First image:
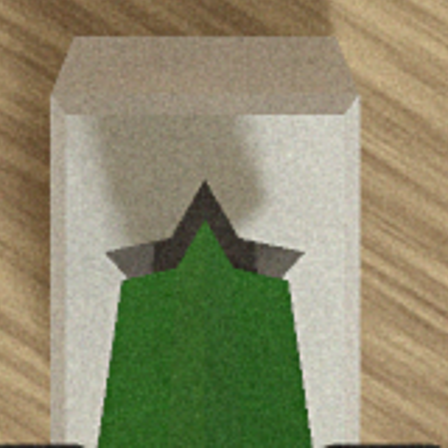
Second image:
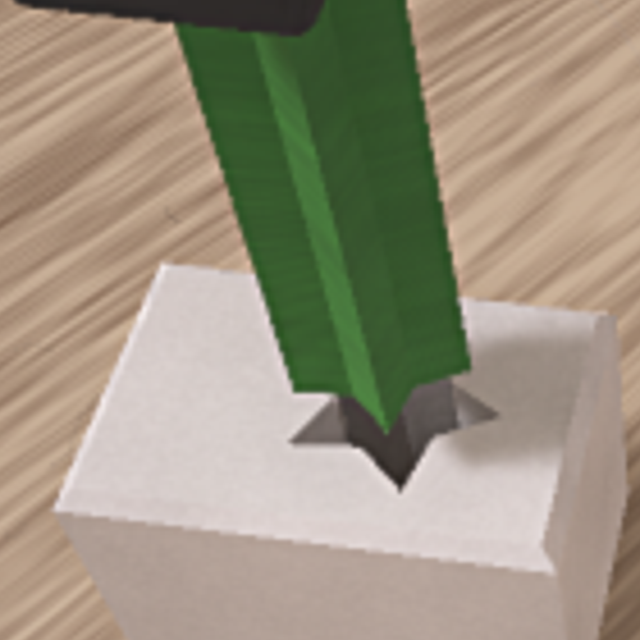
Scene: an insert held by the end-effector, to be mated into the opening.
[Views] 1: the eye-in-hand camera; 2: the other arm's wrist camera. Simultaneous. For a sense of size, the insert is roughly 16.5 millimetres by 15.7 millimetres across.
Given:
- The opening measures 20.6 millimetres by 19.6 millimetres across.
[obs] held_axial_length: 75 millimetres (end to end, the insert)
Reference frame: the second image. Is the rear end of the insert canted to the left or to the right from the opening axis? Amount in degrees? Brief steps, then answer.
Tip at (381, 359)
30 mm back along its center line: (318, 107)
If it were straight, that would be at (318, 107)
The difference has a component of 0.2 px to the right
At about 13.05 px/mm, that's 0.2 / 13.05 = 0.0 mm
Its rear end leans asin(0.0 / 30) = 0° that way
Answer: 0°

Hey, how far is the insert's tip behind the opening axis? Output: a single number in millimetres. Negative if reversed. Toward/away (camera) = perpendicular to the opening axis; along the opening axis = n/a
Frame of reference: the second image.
0.0
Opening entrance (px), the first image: (204, 284)
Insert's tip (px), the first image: (205, 307)
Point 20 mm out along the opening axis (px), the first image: (204, 358)
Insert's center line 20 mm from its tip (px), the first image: (205, 387)
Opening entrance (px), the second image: (393, 403)
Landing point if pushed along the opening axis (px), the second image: (392, 403)
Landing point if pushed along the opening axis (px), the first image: (205, 285)
